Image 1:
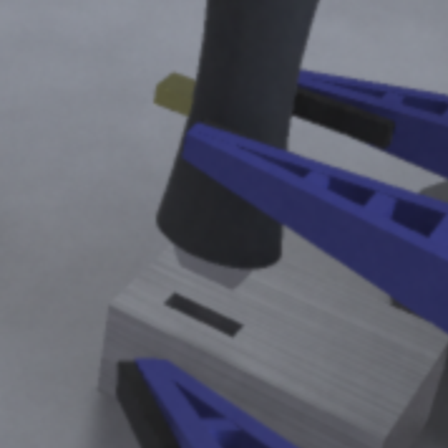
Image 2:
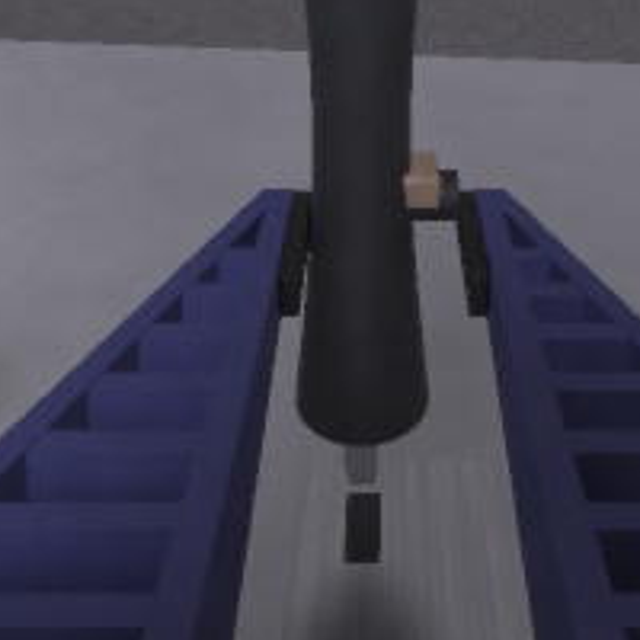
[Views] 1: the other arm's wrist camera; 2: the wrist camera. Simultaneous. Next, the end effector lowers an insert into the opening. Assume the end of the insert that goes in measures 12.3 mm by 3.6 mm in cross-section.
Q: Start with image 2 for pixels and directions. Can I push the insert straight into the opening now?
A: Yes. It's lined up and straight, so push it straight in.
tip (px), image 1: (210, 274)
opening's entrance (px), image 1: (203, 314)
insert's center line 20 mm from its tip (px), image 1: (229, 170)
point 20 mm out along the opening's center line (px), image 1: (221, 214)
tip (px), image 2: (362, 459)
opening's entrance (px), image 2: (362, 526)
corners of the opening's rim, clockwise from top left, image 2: (346, 492), (380, 492), (379, 563), (343, 563)
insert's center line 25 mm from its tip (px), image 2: (361, 250)
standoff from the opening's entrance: 8 mm
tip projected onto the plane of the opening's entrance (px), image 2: (362, 526)
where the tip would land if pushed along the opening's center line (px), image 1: (203, 314)

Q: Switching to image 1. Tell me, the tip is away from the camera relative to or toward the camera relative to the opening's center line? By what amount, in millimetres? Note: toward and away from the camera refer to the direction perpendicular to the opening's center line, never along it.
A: 0 mm
